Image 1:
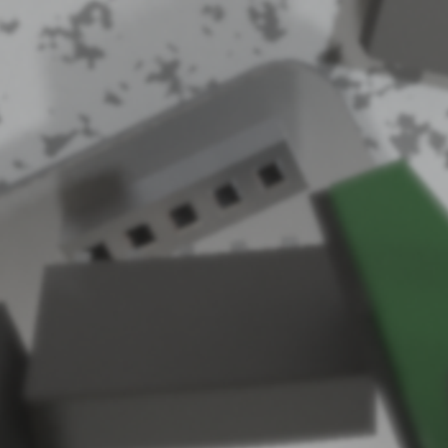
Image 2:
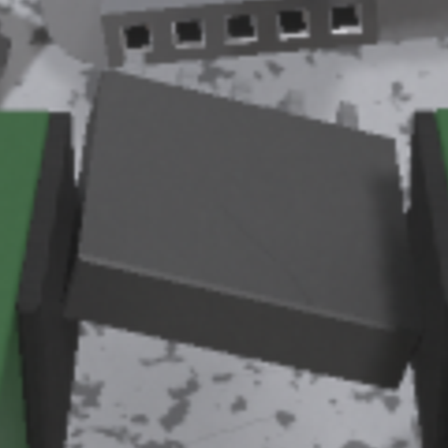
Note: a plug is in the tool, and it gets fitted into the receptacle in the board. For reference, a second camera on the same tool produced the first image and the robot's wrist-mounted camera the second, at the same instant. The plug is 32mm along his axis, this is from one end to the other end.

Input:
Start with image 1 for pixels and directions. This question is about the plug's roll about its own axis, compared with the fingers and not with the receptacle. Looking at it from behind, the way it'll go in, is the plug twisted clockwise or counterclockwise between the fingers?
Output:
clockwise
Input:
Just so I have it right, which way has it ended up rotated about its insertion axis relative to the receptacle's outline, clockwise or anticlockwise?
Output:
Clockwise
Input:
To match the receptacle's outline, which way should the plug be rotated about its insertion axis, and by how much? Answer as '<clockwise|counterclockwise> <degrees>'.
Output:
counterclockwise 23
